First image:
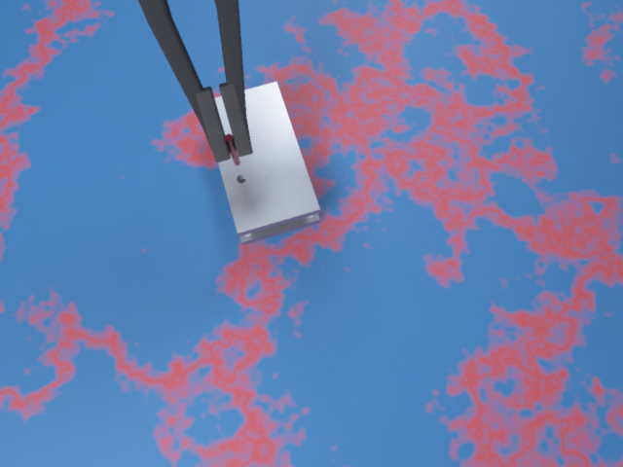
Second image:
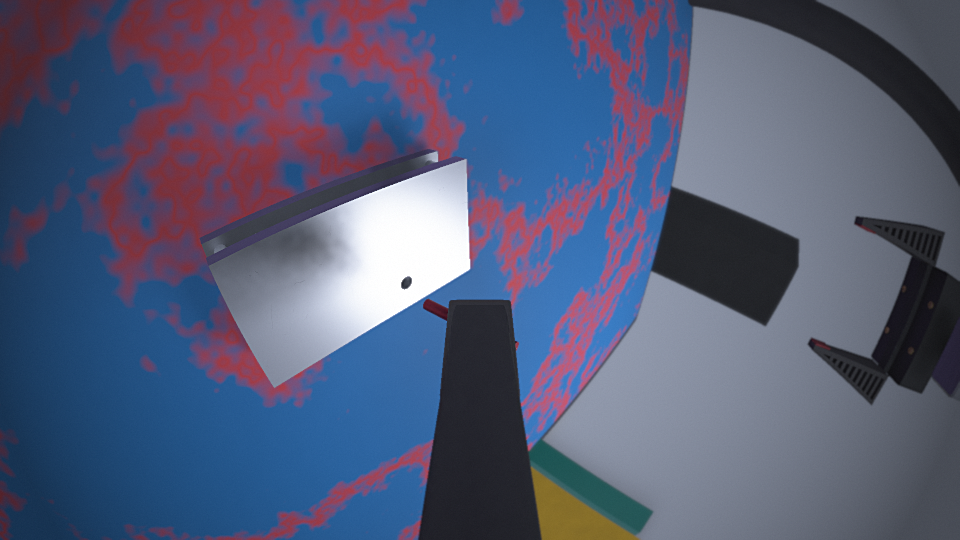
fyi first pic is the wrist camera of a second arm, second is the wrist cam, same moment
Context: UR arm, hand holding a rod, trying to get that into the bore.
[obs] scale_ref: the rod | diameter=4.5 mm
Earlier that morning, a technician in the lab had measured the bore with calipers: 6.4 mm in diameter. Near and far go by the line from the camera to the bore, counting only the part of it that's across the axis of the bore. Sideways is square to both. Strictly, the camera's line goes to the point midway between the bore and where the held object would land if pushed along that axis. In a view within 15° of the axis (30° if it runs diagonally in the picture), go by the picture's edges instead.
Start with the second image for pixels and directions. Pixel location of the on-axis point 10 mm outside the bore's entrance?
(421, 293)

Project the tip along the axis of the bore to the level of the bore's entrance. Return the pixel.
(400, 285)

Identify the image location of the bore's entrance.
(406, 282)

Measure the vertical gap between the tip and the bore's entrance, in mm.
17.3 mm

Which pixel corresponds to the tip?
(426, 304)

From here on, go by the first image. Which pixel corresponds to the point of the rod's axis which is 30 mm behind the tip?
(231, 144)

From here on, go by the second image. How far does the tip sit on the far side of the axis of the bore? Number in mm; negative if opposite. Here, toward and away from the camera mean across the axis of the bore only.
-2.3

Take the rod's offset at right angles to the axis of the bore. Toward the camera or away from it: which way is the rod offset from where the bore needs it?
Toward

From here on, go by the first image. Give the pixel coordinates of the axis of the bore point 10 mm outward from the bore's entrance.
(239, 172)

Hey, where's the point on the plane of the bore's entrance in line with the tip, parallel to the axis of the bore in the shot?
(241, 174)

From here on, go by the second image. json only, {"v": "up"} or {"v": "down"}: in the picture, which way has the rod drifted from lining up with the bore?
{"v": "down"}

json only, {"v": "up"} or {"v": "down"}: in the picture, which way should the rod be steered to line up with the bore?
{"v": "up"}

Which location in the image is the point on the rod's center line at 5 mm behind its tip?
(436, 309)

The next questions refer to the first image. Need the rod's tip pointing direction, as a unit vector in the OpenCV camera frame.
[-0.03, 0.21, 0.98]

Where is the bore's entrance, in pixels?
(241, 178)

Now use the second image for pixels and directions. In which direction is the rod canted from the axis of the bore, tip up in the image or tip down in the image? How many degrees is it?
down, 7°

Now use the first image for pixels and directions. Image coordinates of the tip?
(237, 162)
